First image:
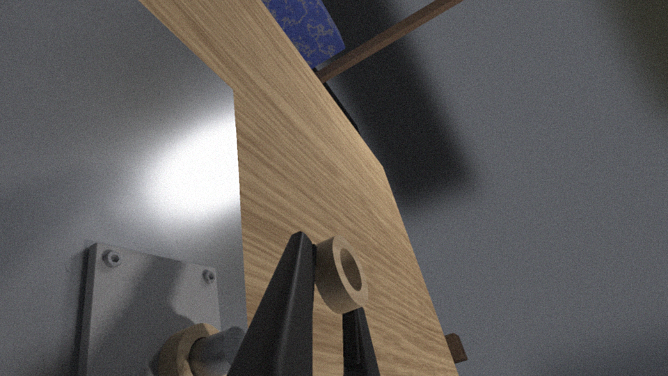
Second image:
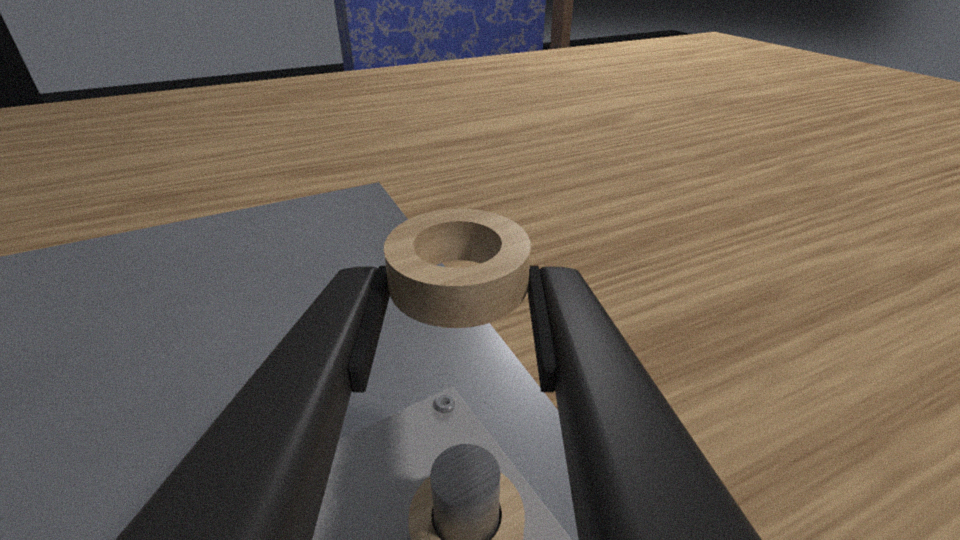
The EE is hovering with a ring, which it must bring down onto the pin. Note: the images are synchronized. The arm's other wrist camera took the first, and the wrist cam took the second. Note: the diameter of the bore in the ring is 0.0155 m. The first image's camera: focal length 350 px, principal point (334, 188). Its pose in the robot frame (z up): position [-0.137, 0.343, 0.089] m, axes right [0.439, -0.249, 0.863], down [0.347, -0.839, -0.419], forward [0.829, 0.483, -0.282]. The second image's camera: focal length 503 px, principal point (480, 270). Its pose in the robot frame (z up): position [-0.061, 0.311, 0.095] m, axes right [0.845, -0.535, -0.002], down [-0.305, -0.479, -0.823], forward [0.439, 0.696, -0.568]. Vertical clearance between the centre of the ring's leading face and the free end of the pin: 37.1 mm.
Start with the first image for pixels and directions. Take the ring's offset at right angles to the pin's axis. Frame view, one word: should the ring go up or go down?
down
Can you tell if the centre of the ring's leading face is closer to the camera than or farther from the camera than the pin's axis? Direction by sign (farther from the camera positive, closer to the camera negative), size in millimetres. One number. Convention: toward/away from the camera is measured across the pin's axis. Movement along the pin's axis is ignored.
10
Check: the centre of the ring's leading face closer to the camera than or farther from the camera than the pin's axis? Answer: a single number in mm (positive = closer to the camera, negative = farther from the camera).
-10
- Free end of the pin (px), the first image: (237, 347)
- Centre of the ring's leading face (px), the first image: (329, 278)
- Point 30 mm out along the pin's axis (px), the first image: (310, 320)
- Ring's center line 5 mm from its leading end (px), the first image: (341, 273)
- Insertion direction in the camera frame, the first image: [-0.86, 0.42, 0.28]
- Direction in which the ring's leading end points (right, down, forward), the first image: [-0.86, 0.42, 0.28]
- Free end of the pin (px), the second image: (465, 473)
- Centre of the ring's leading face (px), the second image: (458, 283)
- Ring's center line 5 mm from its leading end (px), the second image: (458, 261)
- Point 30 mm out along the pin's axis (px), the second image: (461, 368)
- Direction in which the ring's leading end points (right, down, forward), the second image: [0.00, 0.82, 0.57]
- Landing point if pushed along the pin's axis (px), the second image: (463, 415)
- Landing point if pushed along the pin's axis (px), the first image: (246, 311)
